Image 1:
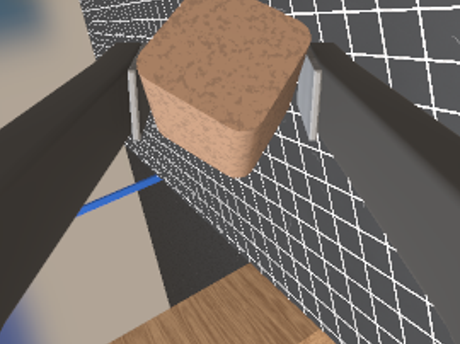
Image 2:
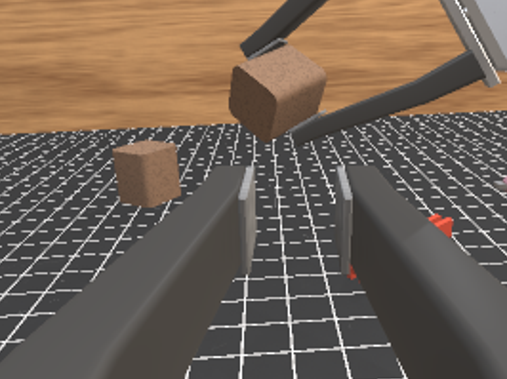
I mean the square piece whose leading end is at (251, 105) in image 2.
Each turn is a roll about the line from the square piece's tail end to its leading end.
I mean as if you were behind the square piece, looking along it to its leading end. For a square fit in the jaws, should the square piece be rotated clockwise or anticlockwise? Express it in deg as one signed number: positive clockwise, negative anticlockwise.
-32
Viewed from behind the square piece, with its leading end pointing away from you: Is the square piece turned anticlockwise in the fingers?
no
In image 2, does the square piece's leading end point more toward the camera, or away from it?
toward
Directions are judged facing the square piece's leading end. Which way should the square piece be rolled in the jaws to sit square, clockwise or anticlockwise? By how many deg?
clockwise, 32°
